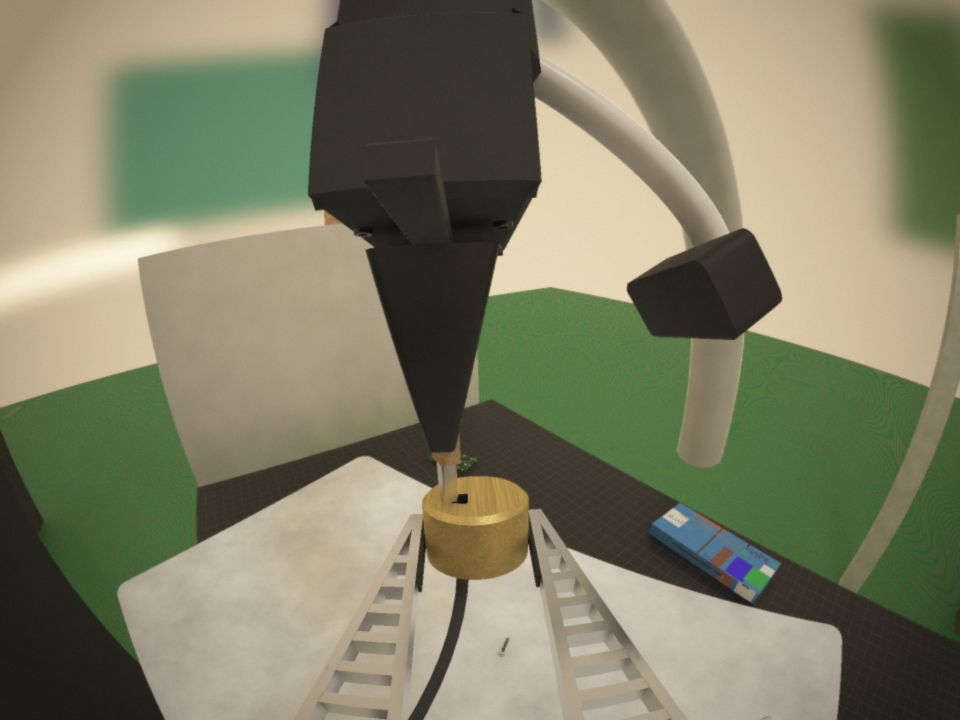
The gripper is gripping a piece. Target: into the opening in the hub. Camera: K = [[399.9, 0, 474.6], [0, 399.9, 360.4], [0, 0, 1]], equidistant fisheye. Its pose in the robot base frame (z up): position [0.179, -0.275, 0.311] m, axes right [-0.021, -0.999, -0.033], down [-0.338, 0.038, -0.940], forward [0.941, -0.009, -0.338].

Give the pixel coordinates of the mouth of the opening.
[459, 498]

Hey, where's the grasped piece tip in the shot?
[448, 498]

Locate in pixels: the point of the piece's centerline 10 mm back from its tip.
[446, 469]

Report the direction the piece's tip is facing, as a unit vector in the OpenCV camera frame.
[0.04, 0.99, 0.11]

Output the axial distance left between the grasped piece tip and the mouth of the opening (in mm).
0 mm

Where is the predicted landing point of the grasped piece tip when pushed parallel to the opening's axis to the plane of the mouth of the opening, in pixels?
[448, 499]

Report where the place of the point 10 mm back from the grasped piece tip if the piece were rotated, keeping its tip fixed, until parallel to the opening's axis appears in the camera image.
[446, 469]

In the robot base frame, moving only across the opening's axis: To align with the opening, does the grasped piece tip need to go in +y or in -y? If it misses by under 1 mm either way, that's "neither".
-y

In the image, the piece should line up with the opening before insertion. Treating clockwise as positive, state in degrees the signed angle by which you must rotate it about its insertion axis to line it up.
+22°

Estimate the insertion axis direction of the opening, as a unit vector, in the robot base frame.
[-0.24, 0.00, -0.97]

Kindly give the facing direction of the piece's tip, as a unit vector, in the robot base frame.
[-0.24, 0.00, -0.97]

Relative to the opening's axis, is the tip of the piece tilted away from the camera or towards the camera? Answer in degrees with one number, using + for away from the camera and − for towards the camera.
0

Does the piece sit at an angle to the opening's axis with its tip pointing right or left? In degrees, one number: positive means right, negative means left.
0

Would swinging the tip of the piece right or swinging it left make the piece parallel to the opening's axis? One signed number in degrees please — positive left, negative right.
0

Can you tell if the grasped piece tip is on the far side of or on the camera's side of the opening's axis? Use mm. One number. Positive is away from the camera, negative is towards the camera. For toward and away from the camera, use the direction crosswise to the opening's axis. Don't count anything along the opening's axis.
0

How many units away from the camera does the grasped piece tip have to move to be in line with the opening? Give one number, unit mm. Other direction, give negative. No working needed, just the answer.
0
